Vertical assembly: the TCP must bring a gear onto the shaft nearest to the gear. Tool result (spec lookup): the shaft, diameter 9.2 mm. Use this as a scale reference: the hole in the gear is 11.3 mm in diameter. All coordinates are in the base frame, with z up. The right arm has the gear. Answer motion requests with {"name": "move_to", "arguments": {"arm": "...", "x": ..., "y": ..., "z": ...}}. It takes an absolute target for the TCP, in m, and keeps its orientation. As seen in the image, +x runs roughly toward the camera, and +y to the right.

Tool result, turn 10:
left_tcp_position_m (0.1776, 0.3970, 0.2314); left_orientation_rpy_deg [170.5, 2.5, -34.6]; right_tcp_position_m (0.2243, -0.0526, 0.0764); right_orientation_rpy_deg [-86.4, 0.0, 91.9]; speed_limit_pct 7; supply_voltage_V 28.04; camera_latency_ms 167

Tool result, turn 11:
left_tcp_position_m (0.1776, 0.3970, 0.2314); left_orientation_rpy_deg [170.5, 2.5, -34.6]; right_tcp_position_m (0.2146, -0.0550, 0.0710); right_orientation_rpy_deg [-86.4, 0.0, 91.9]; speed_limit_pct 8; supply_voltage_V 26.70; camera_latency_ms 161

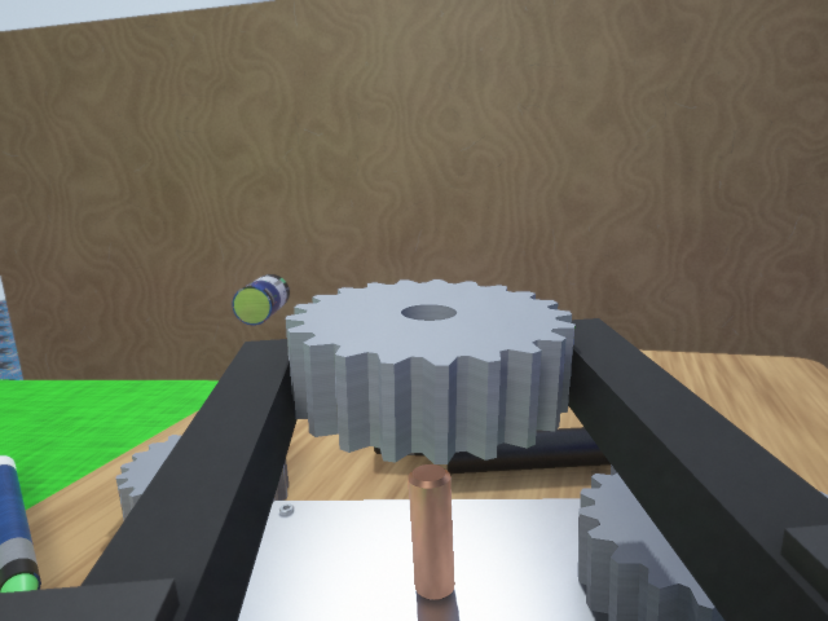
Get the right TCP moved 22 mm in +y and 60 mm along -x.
{"name": "move_to", "arguments": {"arm": "right", "x": 0.1546, "y": -0.0330, "z": 0.0710}}
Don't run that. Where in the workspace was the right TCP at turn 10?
(0.2243, -0.0526, 0.0764)
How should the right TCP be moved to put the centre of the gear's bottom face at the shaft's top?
{"name": "move_to", "arguments": {"arm": "right", "x": 0.2162, "y": -0.0559, "z": 0.0530}}
